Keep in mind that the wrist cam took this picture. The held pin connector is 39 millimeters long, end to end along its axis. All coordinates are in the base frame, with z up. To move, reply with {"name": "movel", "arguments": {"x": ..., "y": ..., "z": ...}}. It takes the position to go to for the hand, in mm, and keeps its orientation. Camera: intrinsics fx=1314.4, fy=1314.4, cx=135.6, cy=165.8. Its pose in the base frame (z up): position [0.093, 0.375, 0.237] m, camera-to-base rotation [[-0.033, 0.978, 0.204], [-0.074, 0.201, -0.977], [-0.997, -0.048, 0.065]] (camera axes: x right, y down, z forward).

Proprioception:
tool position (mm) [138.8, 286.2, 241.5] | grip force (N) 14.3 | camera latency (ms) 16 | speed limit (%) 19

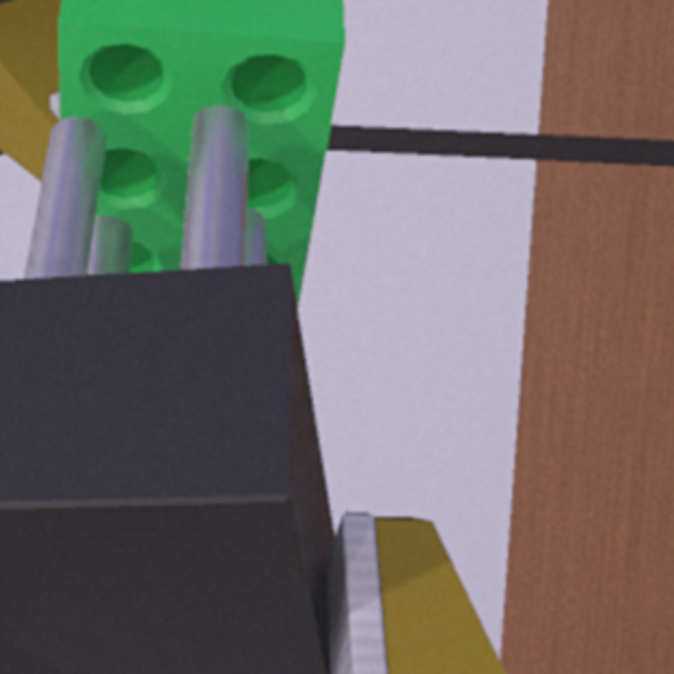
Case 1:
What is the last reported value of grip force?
14.3 N

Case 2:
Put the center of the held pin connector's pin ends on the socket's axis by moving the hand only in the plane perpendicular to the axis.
{"name": "movel", "arguments": {"x": 137.0, "y": 287.4, "z": 240.3}}
